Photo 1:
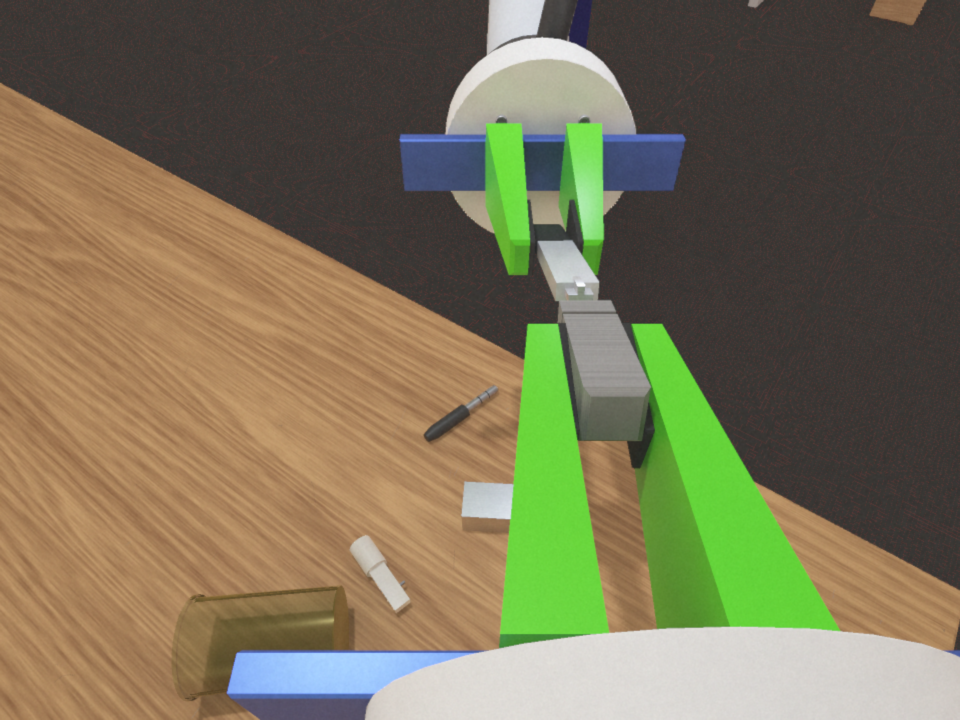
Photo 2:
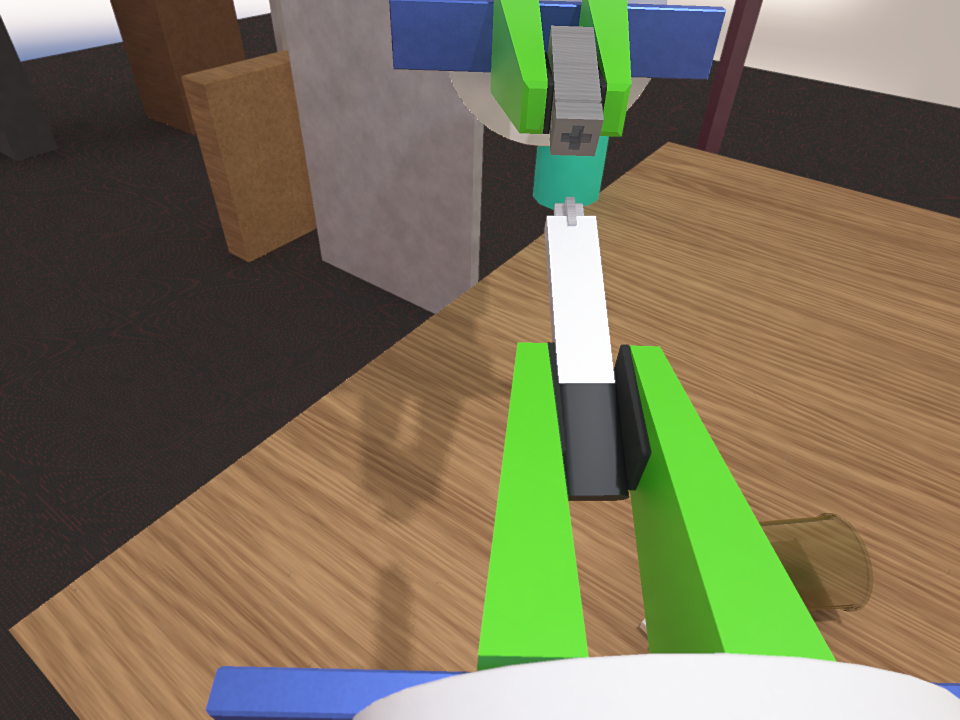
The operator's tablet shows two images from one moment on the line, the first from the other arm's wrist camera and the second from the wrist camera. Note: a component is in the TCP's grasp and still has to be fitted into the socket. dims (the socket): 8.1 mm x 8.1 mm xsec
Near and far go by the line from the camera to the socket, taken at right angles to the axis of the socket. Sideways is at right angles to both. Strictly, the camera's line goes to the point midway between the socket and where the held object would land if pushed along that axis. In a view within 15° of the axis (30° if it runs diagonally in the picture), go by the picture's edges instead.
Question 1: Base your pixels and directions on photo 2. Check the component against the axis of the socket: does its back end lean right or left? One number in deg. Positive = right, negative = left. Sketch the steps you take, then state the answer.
Leading end at [568, 206]
50 mm back along its center line: [584, 387]
If it were straight, that would be at [579, 381]
The difference has a component of 4.7 px right
At about 4.63 px/mm, that's 4.7 / 4.63 = 1.0 mm
Its back end leans asin(1.0 / 50) = 1° that way, so its leading end points left
Final answer: 1

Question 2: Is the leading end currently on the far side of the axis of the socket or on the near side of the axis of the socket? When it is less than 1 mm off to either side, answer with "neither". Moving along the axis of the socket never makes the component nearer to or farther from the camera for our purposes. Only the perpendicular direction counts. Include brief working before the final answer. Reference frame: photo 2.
Photo 2: leading end at [568, 206], socket at [576, 137]
Photo 1: leading end at [580, 298], socket at [582, 323]
Let g be the gap along the axis, d the offset away from photo 2's camera, and s the offset to the right in photo 2
s ≈ -3.3 mm
In photo 2 it looks 16.0 mm out along the axis: 0.67 g + 0.74 d + 0.01 s = 16.0
In photo 1 it looks 6.9 mm out along the axis: 0.46 g - 0.74 d + 0.48 s = 6.9
Solving: g = 21.7 mm, d = 2.0 mm
Final answer: far side

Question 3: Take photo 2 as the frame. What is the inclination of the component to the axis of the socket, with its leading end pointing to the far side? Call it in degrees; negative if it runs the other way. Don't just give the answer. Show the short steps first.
If it were straight, the component would be seen about 48° from end-on
It's seen about 52° from end-on
Its back end leans 52 - 48 = 4° to the far side, so its leading end points to the near side
Final answer: -4
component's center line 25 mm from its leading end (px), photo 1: [566, 270]
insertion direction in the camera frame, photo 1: [0.00, 0.49, -0.87]
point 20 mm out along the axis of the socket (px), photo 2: [580, 194]
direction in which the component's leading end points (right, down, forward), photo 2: [-0.01, -0.91, 0.42]
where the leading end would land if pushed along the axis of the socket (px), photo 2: [564, 145]
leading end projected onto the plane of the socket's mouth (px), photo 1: [593, 333]
